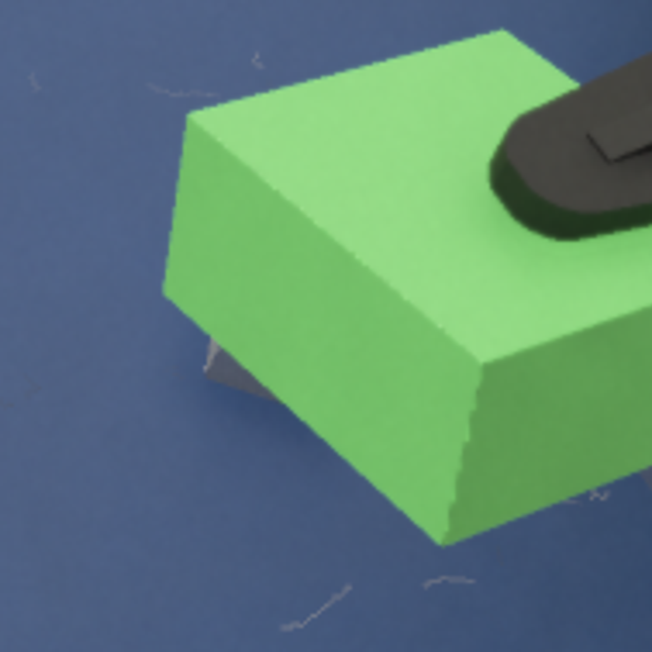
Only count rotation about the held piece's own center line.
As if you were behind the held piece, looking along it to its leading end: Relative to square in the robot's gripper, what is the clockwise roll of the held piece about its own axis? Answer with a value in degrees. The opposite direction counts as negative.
18
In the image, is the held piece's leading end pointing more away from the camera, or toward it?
Toward
